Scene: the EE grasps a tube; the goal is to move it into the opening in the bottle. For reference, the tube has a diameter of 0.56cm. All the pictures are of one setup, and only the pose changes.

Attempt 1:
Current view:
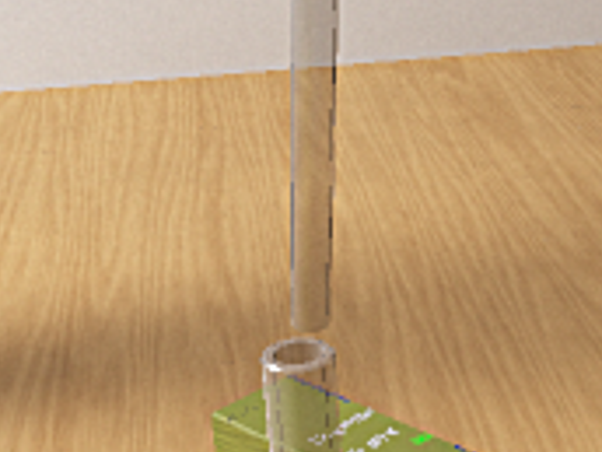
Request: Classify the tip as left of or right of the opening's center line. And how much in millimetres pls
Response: Right, 2.0 mm
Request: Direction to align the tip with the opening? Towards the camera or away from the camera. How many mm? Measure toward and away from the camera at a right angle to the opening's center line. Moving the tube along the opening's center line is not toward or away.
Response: 0.0 mm
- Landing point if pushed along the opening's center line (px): (312, 351)

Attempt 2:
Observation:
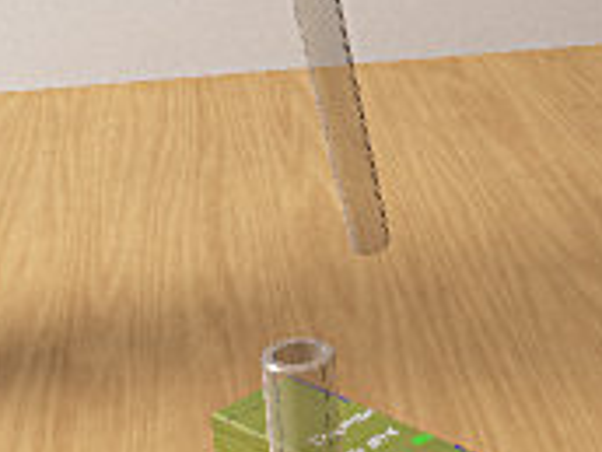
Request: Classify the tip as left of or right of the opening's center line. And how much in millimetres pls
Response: Right, 11.0 mm
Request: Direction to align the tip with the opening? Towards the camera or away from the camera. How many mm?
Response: Towards, 4.0 mm
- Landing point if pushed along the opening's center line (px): (375, 334)

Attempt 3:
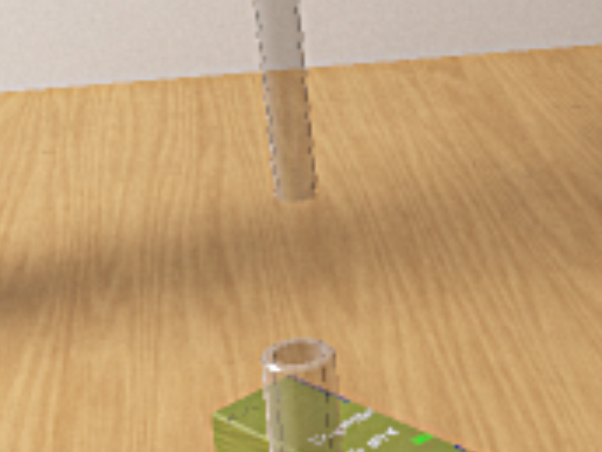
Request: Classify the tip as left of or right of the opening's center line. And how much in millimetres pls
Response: Right, 1.5 mm
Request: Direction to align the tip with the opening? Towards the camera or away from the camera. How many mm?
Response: 0.0 mm
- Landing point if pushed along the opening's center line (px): (309, 352)

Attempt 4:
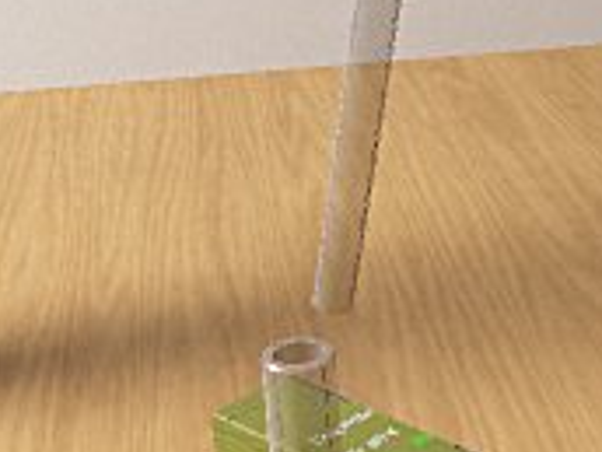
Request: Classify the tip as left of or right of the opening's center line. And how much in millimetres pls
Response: Right, 5.4 mm
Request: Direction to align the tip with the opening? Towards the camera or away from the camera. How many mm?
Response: Towards, 3.4 mm
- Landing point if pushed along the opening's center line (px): (335, 339)

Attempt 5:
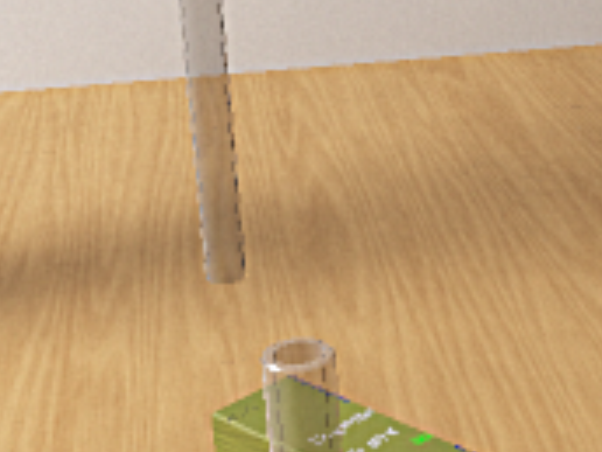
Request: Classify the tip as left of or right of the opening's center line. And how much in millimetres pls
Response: Left, 9.0 mm
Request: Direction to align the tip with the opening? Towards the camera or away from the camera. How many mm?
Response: Towards, 8.6 mm
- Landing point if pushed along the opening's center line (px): (232, 333)

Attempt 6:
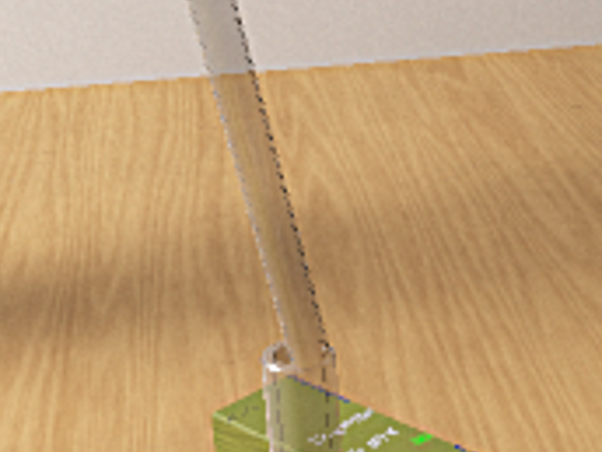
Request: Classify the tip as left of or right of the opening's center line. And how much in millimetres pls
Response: Right, 1.7 mm
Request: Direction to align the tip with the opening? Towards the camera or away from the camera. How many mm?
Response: Away, 3.0 mm
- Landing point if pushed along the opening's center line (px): (311, 361)

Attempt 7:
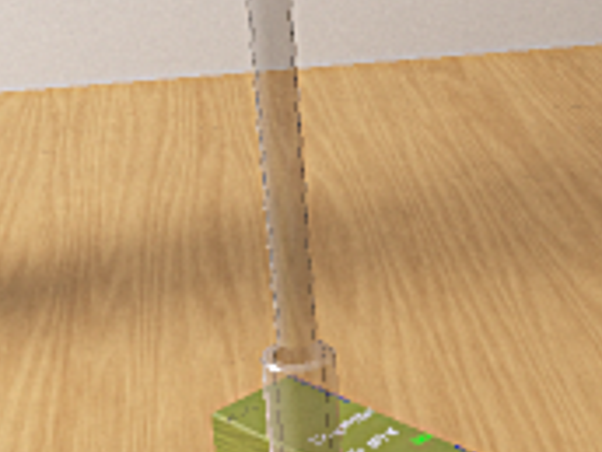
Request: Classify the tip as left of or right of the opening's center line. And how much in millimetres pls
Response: 0.0 mm
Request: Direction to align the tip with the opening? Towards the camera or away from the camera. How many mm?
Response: 0.0 mm
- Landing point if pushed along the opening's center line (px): (298, 353)
